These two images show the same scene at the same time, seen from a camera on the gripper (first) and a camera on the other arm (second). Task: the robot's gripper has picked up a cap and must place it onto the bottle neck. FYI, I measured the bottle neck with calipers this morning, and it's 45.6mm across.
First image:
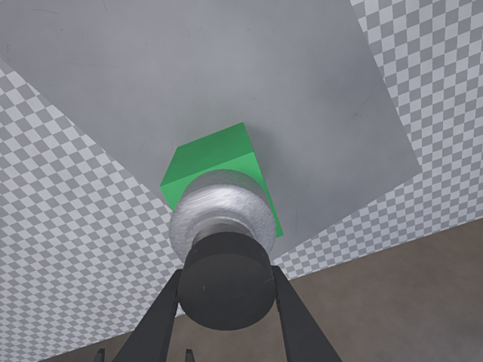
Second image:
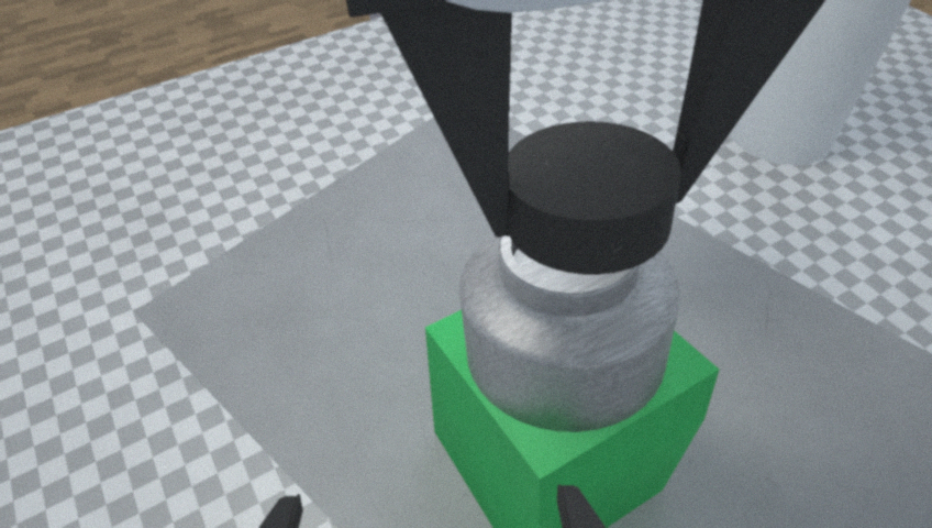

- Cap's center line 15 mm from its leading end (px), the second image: [589, 179]
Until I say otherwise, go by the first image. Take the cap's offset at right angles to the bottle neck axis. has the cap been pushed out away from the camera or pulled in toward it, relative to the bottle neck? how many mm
pushed out away from the camera, 3.8 mm
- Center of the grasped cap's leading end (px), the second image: [586, 219]
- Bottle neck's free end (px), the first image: [221, 249]
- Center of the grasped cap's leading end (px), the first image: [227, 268]
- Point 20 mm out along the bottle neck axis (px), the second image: [570, 194]
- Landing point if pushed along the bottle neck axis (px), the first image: [228, 255]
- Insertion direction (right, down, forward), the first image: [-0.03, -0.34, 0.94]
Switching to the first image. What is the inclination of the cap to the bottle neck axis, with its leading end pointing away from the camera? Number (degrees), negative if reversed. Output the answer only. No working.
0
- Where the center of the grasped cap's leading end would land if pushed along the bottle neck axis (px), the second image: [584, 250]
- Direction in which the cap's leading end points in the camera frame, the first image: [-0.03, -0.34, 0.94]
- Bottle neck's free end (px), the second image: [568, 244]
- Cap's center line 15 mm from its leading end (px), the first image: [227, 287]
